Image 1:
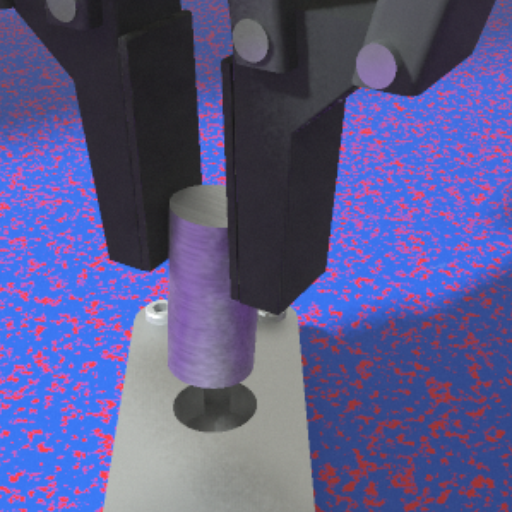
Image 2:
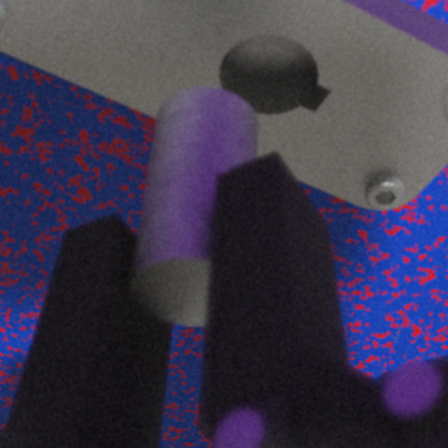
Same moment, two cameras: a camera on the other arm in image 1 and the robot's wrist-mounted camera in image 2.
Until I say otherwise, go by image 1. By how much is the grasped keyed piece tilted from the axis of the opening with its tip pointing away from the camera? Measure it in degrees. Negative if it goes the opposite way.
-1
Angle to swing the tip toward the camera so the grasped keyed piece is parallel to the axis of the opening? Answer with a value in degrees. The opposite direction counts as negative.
-1
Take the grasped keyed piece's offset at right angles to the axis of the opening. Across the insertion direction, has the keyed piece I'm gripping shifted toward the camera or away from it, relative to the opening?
It has shifted toward the camera.
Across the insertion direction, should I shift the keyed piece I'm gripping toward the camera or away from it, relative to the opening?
I should shift it away from the camera.
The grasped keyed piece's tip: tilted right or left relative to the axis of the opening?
left
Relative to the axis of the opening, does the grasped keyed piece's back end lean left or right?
right
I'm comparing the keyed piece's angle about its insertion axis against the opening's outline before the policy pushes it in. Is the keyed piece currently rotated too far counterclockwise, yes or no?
No.
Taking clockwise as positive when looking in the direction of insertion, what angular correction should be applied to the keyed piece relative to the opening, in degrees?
-32°
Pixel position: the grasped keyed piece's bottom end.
(210, 362)
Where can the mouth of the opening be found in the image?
(215, 404)
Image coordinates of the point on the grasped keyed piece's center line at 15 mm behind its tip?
(214, 280)
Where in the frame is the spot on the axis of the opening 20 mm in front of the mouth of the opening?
(209, 311)
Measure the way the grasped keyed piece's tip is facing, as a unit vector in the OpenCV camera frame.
[-0.10, 0.79, 0.60]
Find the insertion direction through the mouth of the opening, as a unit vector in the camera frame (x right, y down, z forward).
[-0.02, 0.78, 0.63]
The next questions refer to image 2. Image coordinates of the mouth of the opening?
(268, 76)
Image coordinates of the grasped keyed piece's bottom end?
(207, 124)
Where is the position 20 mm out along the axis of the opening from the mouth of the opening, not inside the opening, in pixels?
(267, 166)
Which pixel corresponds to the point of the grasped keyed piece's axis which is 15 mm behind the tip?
(198, 210)
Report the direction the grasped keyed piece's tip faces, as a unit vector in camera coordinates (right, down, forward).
[0.02, -0.74, 0.67]
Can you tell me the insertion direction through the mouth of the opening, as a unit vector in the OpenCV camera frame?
[0.00, -0.68, 0.73]
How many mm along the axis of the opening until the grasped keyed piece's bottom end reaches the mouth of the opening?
16 mm
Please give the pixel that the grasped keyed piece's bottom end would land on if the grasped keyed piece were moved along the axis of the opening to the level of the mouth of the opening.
(214, 52)
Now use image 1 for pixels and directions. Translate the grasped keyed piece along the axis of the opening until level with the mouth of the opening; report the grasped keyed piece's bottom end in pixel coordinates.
(215, 439)
